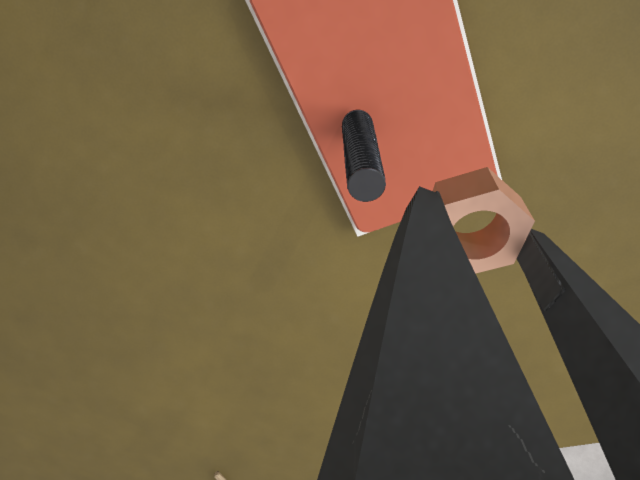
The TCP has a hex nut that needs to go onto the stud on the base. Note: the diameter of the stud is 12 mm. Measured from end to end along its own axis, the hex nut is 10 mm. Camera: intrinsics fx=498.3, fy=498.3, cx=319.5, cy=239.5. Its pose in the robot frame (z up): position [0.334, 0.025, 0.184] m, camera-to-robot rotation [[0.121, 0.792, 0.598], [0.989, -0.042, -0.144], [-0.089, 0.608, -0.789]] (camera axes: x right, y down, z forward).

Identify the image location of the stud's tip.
(366, 186)

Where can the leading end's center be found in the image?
(469, 210)

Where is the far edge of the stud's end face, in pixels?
(372, 201)

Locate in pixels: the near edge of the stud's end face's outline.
(361, 169)

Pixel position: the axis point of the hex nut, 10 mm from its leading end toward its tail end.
(479, 235)

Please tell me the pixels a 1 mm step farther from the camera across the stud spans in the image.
2.9

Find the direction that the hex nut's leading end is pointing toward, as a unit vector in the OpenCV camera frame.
[0.04, -0.57, 0.82]

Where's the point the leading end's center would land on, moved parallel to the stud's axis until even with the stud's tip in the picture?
(438, 142)

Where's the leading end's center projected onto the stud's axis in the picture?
(378, 259)

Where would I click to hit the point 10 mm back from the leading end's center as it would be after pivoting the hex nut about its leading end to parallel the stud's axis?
(481, 235)

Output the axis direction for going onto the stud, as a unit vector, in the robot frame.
[0.03, -0.09, -1.00]

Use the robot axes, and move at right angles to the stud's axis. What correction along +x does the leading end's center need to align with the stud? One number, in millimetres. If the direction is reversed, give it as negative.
+12

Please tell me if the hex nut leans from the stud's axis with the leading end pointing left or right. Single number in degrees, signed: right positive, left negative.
+2

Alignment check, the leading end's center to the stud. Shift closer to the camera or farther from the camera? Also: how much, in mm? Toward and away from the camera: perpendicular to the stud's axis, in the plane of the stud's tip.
Farther, 7 mm

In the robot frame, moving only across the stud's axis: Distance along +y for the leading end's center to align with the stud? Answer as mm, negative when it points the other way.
-21

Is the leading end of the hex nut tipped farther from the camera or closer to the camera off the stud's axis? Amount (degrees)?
Farther, 2 degrees

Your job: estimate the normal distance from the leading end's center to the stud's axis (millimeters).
24 mm
